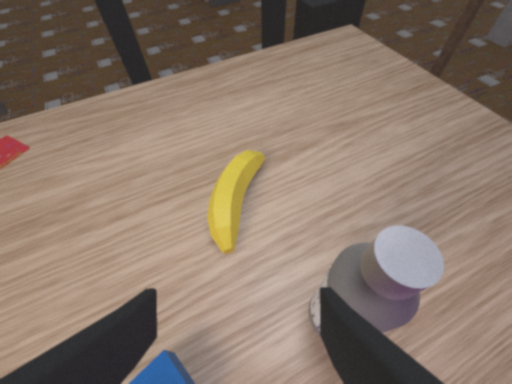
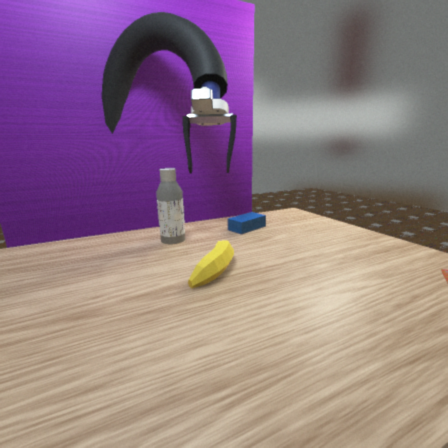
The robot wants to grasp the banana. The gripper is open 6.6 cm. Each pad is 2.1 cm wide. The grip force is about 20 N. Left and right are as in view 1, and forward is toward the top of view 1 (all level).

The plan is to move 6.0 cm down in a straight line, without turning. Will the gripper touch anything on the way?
No.
